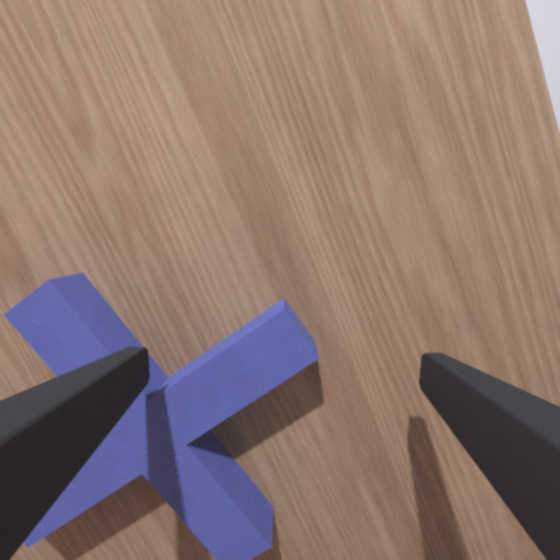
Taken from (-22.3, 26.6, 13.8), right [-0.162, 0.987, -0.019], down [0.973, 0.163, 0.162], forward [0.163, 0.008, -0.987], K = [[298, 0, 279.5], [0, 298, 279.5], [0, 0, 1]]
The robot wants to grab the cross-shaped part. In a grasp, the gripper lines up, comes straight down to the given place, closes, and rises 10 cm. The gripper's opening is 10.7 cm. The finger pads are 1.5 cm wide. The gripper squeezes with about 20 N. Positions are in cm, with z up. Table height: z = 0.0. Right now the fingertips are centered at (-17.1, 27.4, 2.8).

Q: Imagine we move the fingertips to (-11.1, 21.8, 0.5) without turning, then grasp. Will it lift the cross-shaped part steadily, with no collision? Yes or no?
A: Yes
